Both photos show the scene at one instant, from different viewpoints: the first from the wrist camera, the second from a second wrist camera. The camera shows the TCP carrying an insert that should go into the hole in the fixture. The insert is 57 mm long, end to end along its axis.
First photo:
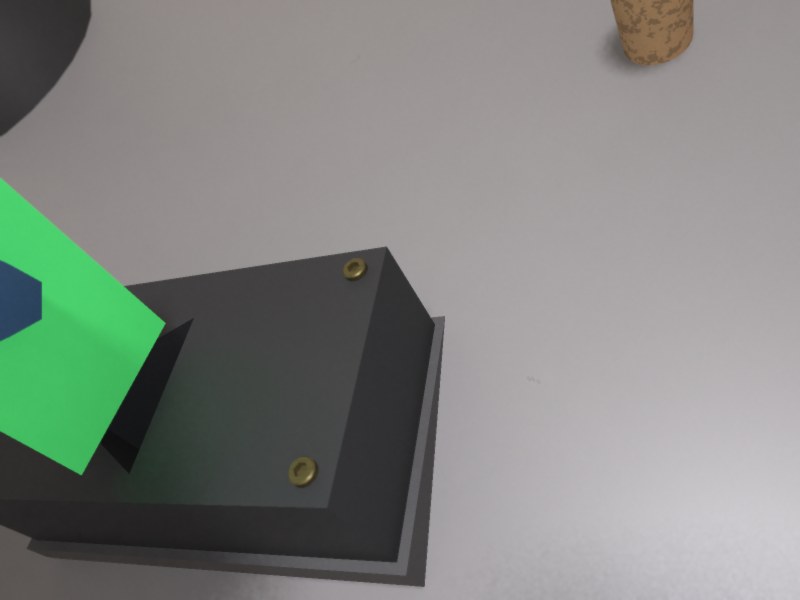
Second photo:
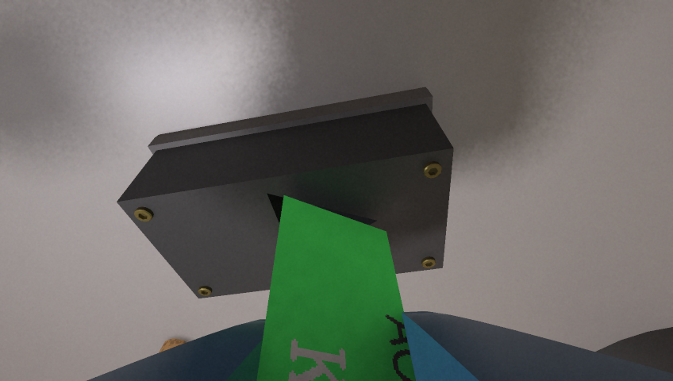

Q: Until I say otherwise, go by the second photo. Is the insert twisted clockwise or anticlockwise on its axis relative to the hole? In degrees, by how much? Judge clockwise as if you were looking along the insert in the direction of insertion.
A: Clockwise, 7 degrees
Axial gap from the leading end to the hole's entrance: 0.47 cm
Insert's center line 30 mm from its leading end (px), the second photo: (323, 334)
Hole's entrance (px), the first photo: (126, 392)

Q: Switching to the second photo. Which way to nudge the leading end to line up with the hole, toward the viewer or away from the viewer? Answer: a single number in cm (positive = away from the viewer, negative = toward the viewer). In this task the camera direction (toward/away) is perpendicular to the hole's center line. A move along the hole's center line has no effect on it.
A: +0.27

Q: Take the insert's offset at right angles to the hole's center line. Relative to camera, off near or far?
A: Near

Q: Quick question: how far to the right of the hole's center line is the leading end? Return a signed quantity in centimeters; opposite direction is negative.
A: +0.29

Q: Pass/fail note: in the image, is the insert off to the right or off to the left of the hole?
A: Off to the right
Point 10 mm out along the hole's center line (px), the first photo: (91, 367)
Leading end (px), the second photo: (323, 234)
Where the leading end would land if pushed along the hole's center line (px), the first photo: (109, 402)
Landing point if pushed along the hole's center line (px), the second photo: (323, 223)
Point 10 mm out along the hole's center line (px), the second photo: (313, 254)
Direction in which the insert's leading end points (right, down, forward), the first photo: [0.38, 0.58, 0.71]
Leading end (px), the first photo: (93, 390)
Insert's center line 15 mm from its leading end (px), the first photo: (34, 350)

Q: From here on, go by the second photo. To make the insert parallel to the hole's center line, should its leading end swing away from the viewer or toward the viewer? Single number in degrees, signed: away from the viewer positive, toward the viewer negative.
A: 0
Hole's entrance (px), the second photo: (314, 229)

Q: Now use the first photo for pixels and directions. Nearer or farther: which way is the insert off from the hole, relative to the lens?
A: Farther

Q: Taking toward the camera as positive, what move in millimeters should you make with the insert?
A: 2.1 mm
